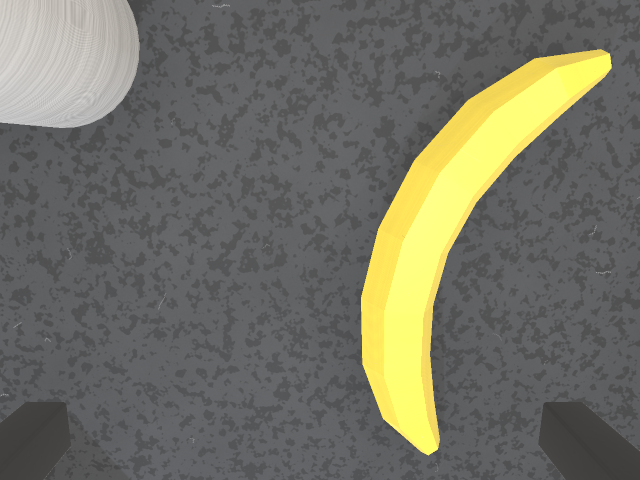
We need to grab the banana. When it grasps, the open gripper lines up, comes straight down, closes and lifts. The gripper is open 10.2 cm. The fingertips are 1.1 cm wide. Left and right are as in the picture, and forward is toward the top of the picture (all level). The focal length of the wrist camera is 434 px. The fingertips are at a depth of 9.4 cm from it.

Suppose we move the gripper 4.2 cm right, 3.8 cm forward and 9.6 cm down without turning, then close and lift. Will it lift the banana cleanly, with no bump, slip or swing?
No.
